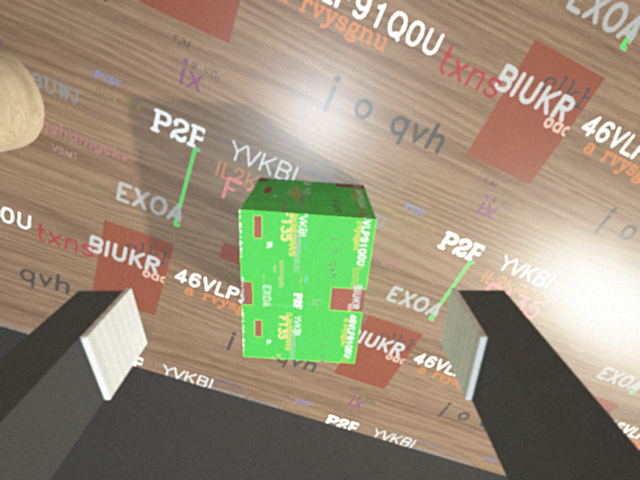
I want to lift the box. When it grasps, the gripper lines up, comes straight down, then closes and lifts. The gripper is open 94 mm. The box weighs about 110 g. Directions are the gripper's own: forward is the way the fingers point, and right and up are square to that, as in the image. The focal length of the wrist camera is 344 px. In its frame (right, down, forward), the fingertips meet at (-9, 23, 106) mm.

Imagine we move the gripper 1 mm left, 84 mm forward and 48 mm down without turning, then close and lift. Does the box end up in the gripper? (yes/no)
yes

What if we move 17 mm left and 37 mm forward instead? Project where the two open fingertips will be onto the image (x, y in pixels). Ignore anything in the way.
(142, 258) and (373, 257)

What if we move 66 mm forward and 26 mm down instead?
(213, 277) and (396, 276)

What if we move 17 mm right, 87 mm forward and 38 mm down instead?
(255, 275) and (416, 274)

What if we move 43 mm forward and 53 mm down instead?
(208, 347) and (400, 347)
